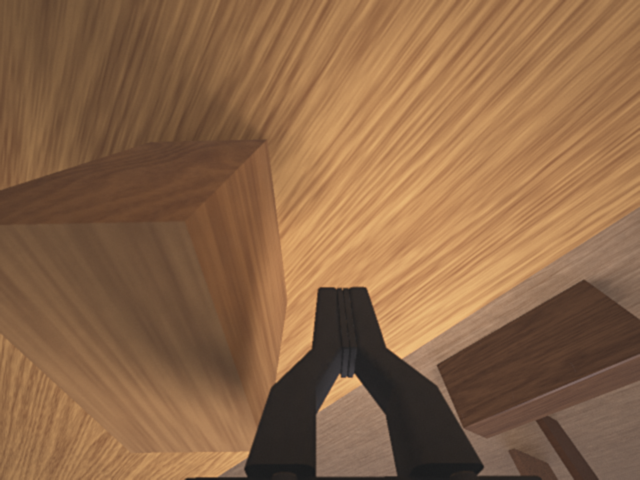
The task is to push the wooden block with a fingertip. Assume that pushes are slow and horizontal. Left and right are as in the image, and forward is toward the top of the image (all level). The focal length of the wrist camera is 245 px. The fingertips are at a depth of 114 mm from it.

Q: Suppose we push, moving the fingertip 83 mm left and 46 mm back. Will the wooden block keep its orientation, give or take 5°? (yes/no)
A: no
